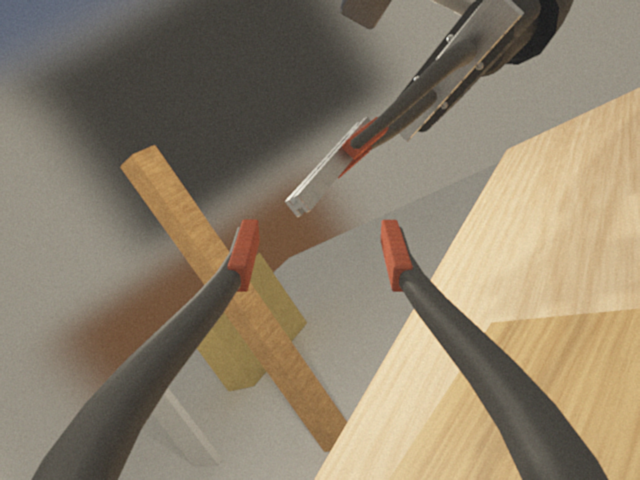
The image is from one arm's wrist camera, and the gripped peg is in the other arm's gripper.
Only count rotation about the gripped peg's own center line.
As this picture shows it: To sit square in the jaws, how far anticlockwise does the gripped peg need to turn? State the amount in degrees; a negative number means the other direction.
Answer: +17
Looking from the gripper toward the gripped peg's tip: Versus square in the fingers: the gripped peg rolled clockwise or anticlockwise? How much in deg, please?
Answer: Anticlockwise, 17°
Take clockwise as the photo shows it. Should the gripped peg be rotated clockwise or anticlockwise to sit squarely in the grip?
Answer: Anticlockwise
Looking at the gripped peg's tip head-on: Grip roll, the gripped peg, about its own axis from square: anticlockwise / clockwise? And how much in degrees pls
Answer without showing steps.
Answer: Clockwise, 17°
